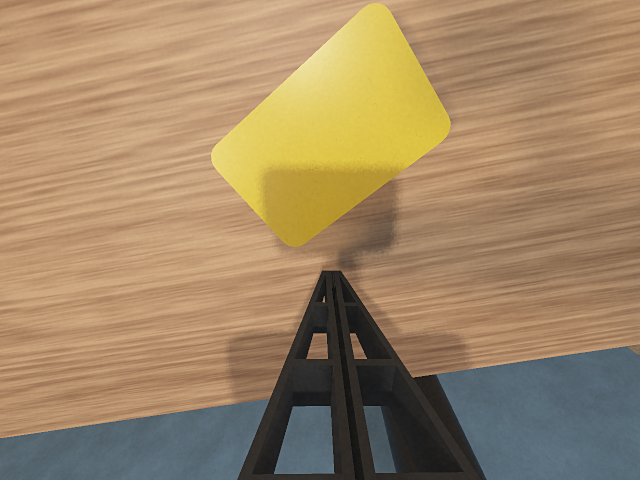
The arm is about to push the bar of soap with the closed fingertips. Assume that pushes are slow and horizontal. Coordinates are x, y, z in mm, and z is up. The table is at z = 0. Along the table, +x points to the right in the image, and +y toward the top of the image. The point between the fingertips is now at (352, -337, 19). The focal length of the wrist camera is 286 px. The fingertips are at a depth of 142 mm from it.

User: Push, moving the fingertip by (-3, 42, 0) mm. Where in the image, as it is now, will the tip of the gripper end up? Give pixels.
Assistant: (326, 197)

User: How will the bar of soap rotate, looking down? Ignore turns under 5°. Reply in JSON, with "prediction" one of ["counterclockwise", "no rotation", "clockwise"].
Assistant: {"prediction": "clockwise"}
